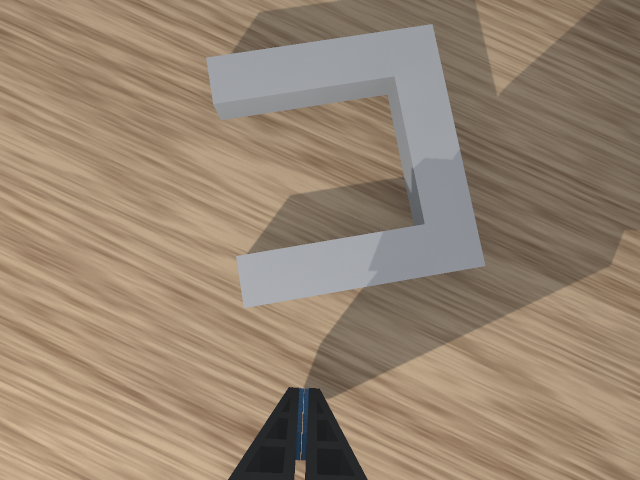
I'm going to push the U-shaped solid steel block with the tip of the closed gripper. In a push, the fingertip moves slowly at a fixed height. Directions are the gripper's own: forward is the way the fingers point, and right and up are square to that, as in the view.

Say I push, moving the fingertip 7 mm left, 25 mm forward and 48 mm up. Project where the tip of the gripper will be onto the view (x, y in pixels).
[292, 248]

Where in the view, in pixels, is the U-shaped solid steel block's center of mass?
[362, 162]

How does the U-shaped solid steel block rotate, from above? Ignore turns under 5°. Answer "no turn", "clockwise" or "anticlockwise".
clockwise

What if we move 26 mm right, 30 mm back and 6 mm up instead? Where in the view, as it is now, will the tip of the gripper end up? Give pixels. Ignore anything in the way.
[392, 460]
